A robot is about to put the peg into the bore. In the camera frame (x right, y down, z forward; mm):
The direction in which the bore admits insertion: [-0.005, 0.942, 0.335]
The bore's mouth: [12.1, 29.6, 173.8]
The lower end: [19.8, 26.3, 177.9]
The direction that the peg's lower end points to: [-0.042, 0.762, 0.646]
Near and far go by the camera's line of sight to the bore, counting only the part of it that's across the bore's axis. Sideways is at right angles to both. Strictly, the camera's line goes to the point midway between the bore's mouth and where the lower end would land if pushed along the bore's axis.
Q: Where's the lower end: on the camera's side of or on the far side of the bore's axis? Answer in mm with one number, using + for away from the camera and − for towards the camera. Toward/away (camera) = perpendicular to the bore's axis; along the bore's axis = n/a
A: 5.7

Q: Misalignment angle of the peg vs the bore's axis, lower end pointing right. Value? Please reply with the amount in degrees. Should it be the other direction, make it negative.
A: -4

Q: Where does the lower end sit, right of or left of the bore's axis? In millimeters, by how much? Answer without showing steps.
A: 7.2 mm right

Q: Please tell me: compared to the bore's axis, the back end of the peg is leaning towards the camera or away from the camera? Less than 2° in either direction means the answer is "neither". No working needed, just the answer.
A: towards
